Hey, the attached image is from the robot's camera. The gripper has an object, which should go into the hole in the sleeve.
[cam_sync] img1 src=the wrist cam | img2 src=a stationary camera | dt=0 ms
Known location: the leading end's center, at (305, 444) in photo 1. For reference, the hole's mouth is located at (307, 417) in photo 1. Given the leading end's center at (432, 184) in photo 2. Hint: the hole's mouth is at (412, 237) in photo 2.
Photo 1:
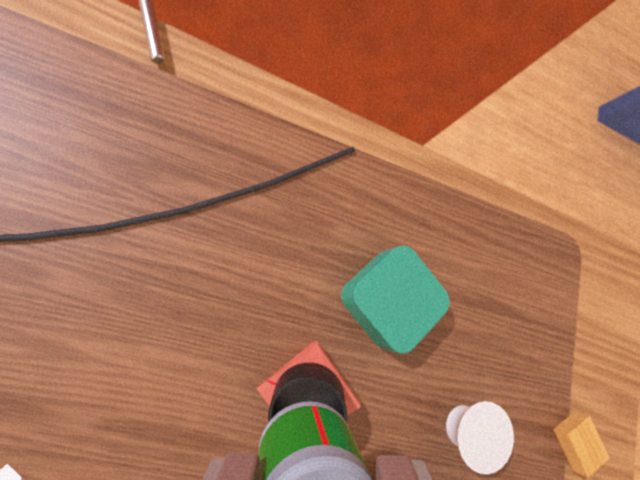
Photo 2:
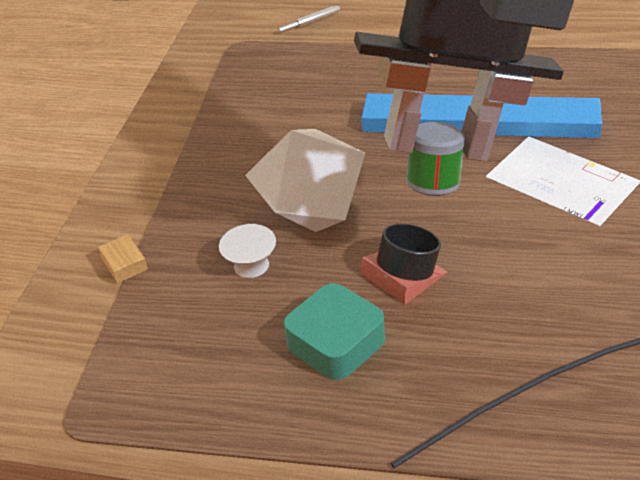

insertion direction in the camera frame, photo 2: [-0.17, 0.86, 0.48]
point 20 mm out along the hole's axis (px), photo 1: (306, 442)
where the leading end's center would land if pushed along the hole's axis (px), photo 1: (308, 388)
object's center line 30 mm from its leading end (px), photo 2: (436, 137)
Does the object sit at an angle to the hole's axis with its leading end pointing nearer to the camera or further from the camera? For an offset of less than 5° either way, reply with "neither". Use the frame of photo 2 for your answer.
neither
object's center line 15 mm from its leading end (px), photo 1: (311, 474)
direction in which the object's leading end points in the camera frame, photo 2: [-0.02, 0.86, 0.51]
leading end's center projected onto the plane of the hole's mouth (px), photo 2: (416, 249)
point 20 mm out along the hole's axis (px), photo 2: (419, 209)
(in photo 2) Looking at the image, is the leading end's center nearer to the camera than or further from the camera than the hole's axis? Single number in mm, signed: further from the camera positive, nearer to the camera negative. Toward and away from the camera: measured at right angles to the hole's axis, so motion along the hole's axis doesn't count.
-13
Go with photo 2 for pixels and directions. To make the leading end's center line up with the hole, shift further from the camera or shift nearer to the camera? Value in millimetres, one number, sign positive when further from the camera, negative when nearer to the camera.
13
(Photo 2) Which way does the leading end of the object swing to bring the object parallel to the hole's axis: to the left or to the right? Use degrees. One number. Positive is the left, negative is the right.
8
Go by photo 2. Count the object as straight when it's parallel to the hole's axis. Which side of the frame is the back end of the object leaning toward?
Left
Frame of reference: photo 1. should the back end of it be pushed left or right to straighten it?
left
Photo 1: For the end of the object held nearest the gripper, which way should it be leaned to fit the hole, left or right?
left
